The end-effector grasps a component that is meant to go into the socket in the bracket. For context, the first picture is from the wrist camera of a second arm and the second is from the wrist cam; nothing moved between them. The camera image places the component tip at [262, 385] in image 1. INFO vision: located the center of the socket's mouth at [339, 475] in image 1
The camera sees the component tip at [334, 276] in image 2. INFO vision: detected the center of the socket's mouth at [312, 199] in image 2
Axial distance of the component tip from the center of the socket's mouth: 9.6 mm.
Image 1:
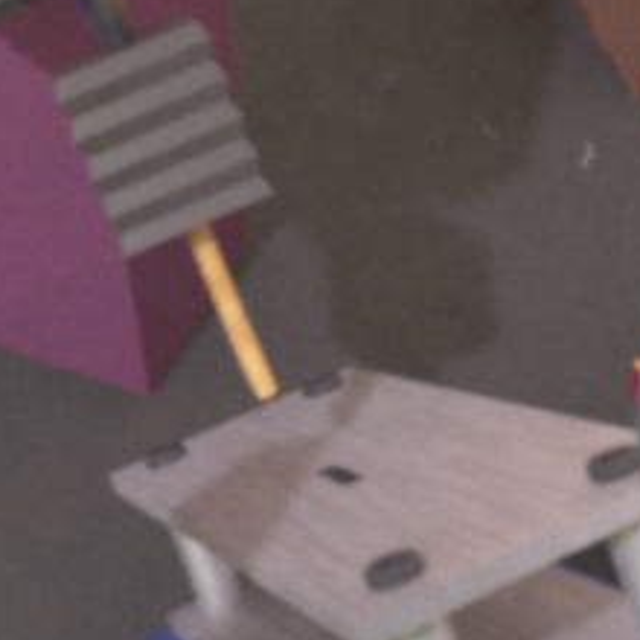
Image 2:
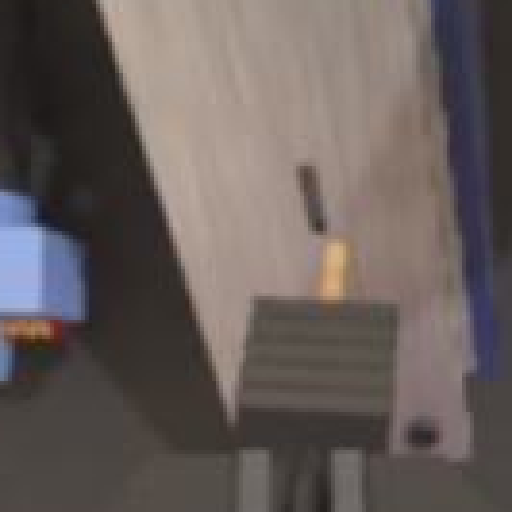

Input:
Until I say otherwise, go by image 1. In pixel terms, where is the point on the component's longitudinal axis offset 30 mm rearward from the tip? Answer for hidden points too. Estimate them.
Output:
[130, 72]
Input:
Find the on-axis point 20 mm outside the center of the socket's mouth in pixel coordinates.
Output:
[260, 267]
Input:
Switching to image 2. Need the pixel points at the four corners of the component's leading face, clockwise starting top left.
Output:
[327, 241], [343, 242], [341, 309], [326, 308]
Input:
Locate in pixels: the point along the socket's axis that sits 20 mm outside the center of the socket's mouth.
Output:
[291, 314]
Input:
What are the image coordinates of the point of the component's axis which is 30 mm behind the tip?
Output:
[313, 462]
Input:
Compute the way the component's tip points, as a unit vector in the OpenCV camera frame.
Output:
[0.08, -0.71, 0.70]
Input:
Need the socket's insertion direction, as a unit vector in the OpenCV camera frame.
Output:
[0.12, -0.75, 0.65]
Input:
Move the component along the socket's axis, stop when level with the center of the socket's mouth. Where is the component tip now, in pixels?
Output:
[343, 223]
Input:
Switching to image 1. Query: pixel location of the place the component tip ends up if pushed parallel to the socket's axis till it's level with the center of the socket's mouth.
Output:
[300, 482]
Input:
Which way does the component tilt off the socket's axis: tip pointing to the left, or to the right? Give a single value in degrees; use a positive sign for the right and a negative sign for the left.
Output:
2
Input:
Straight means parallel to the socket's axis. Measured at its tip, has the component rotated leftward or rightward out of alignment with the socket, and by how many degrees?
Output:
Rightward, 2°
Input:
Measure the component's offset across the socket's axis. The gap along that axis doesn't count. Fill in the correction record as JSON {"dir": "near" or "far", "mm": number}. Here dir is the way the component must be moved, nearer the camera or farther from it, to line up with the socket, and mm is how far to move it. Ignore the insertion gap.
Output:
{"dir": "near", "mm": 2.6}
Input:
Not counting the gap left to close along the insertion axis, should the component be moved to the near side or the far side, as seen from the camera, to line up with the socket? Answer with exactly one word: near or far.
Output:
near
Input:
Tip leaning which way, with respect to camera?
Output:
Away from the camera.
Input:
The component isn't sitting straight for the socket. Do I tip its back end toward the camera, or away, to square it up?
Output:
Away
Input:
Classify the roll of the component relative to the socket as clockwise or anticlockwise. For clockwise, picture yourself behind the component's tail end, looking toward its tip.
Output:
Clockwise
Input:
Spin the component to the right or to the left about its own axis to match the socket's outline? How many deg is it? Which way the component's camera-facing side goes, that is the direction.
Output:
Right, 11°
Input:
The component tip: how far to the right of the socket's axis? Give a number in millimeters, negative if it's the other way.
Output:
-3.6
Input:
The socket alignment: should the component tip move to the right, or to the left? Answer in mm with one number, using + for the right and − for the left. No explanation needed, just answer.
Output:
3.6
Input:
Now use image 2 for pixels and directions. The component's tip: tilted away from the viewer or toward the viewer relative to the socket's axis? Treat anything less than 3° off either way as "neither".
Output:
Away
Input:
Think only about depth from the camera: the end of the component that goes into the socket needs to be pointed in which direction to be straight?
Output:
Toward the camera
